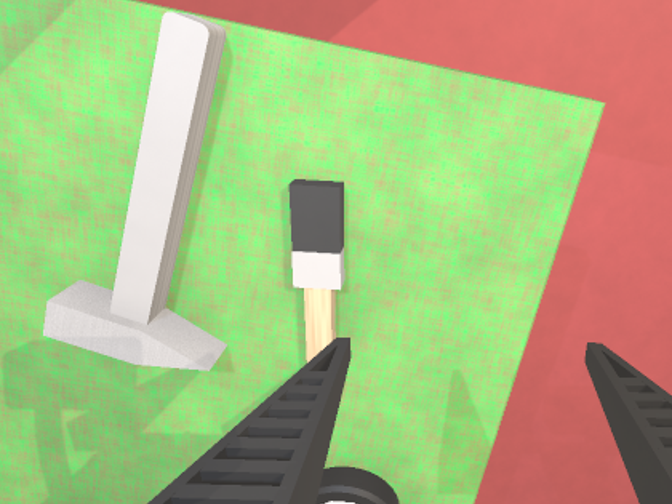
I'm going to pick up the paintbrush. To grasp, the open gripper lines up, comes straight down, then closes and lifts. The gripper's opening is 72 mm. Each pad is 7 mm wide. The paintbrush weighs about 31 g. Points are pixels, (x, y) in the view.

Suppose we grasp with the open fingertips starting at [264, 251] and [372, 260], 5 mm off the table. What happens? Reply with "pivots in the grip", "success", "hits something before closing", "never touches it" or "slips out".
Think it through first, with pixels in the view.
Way in: clear.
The fingers overlap it by 8 mm from their tips.
Width at the pads: 31 mm
Once gripped, the pads press on it head-on.
Weight: about 31 g
Center of mass: [319, 283], 20 mm horizontally from the middle of where it's gripped
The pads can hold that.
Answer: success
